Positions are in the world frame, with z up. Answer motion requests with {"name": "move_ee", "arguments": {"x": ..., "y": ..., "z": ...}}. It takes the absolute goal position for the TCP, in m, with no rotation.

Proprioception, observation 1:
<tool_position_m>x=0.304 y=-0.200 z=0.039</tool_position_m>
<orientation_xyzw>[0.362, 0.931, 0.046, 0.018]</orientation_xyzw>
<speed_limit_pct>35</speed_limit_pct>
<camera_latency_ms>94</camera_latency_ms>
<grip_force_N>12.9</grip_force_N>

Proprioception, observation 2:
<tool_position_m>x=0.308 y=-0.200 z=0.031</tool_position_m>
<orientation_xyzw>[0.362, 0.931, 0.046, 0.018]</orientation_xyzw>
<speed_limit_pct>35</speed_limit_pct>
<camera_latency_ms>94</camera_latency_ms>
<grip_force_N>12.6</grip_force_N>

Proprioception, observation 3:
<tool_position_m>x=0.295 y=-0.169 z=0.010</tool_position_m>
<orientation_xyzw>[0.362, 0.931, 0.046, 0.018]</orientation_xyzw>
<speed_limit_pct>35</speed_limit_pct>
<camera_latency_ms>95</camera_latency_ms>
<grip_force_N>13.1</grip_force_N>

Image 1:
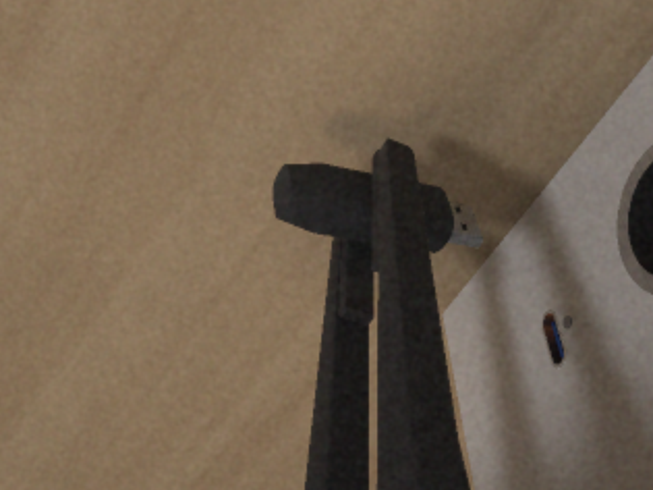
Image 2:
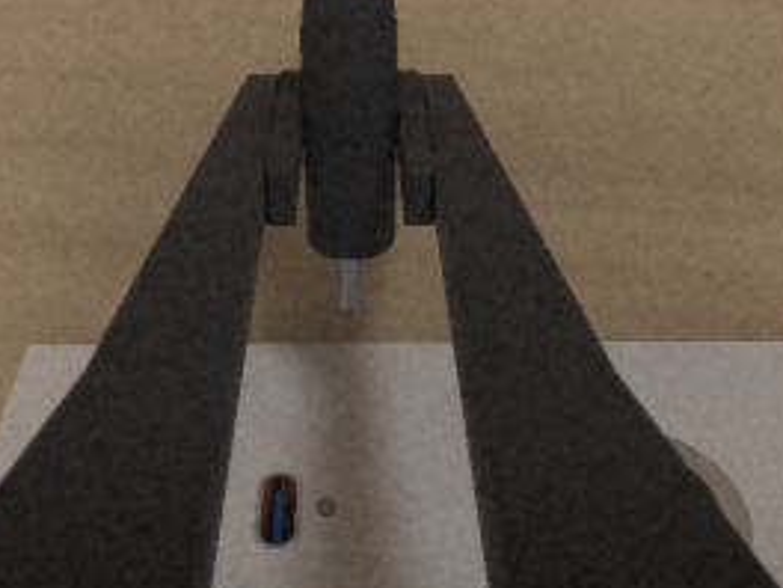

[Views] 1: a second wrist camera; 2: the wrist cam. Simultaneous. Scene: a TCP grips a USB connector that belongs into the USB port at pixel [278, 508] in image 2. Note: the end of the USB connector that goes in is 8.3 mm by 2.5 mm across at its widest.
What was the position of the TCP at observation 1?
x=0.304 y=-0.200 z=0.039

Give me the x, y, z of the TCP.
x=0.295 y=-0.169 z=0.010
